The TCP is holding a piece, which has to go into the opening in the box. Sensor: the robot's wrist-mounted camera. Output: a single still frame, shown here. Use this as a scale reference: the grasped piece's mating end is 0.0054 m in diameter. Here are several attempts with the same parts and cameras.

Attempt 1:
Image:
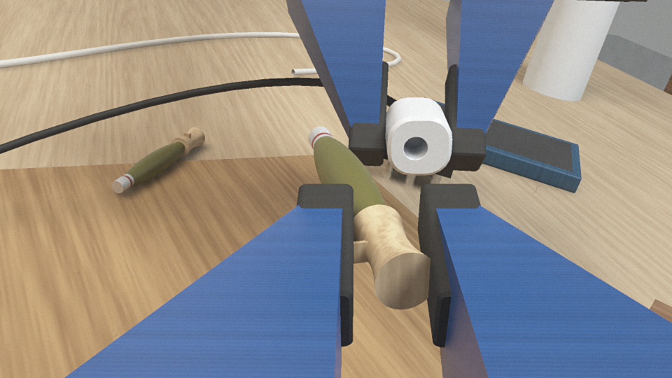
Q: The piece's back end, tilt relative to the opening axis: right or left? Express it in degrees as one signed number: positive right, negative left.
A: 14.2
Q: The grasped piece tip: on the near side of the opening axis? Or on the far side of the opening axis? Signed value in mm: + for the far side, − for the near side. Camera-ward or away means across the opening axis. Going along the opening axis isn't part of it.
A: -5
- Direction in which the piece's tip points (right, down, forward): [-0.21, -0.40, 0.89]

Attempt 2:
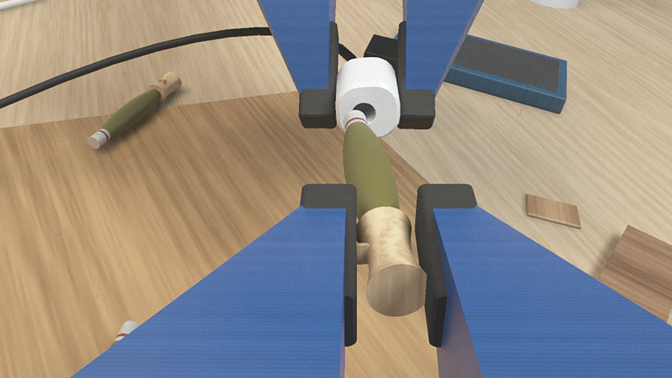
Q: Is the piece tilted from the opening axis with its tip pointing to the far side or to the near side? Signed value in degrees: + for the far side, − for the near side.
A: 4.6
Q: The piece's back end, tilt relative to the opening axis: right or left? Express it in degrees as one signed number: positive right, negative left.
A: 5.4
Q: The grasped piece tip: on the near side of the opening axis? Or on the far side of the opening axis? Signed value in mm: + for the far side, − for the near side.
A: 0
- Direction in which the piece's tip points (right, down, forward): [-0.07, -0.48, 0.88]

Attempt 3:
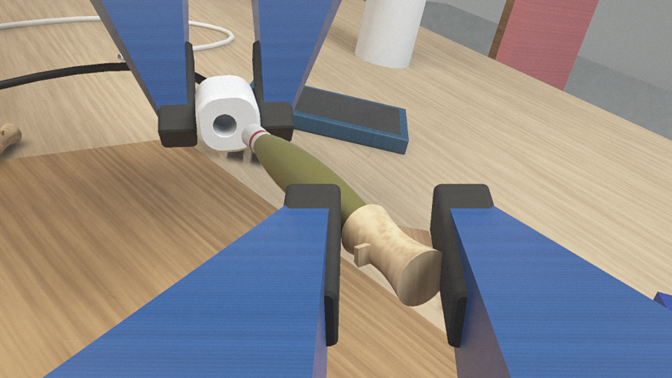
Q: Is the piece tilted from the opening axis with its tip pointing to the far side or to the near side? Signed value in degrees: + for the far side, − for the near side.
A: -2.7
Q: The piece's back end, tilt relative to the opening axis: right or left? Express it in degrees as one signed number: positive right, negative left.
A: 17.0
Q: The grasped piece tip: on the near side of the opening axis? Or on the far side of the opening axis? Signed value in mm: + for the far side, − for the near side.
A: -1
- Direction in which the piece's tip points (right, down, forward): [-0.49, -0.40, 0.77]

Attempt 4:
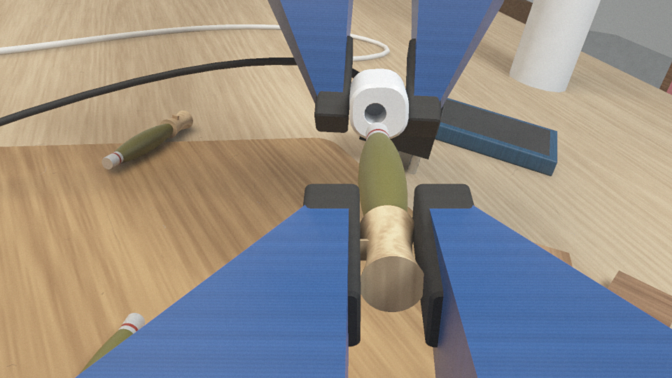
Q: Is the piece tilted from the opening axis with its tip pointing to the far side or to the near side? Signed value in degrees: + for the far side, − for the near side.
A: 0.0
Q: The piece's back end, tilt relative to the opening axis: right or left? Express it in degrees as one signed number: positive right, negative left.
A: 0.0
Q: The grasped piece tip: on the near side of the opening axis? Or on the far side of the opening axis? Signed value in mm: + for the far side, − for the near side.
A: 0
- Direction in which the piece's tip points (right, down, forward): [0.03, -0.42, 0.91]

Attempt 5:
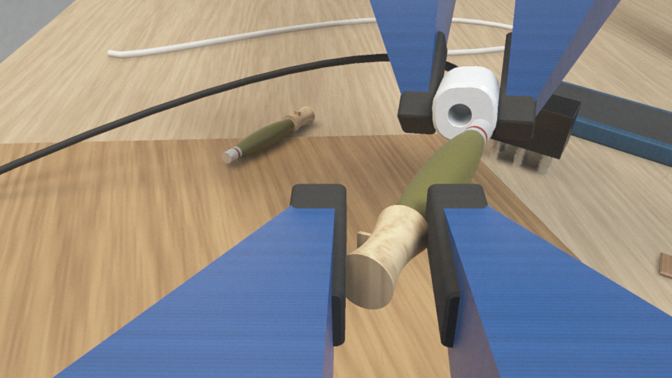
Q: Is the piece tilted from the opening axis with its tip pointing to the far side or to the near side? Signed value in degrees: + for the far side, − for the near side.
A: -3.1
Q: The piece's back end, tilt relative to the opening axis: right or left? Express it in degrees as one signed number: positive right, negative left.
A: -10.9
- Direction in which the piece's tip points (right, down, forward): [0.46, -0.42, 0.78]

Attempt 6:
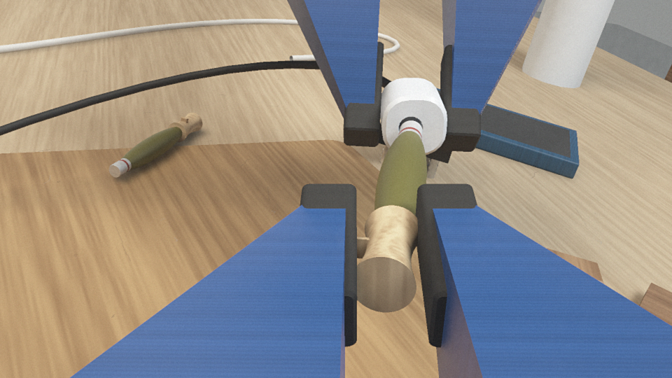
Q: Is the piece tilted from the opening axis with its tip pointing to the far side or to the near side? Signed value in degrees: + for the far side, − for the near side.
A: 2.3
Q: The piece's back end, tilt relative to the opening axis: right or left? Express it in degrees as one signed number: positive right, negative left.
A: -8.0
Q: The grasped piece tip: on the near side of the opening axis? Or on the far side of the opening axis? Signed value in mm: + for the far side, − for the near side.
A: 0
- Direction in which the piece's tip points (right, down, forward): [0.18, -0.43, 0.89]

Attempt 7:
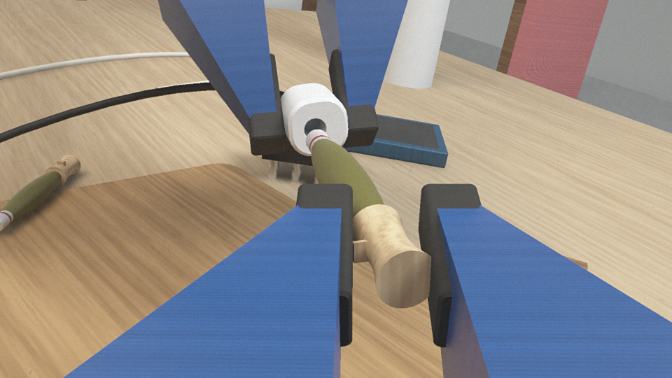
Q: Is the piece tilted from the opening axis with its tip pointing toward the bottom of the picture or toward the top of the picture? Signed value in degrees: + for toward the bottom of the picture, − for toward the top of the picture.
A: 0.0
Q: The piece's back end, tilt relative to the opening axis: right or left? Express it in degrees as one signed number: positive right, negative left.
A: 0.0
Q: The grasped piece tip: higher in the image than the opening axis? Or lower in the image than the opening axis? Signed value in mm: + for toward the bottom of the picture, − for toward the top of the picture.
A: -1
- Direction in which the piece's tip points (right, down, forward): [-0.22, -0.38, 0.90]

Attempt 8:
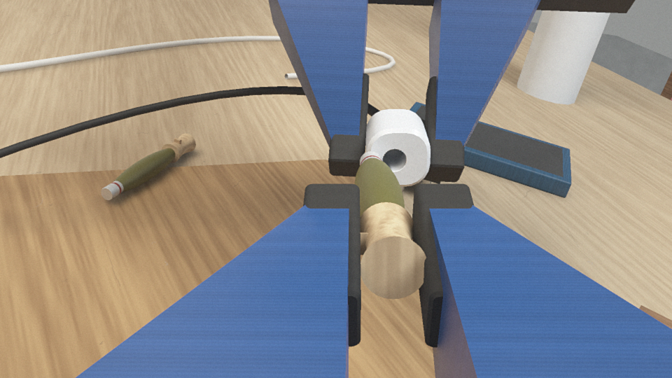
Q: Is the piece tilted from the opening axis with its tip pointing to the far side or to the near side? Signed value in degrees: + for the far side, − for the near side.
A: 8.7
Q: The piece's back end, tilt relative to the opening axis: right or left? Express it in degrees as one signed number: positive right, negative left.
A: 2.5
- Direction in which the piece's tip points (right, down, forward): [0.01, -0.27, 0.96]
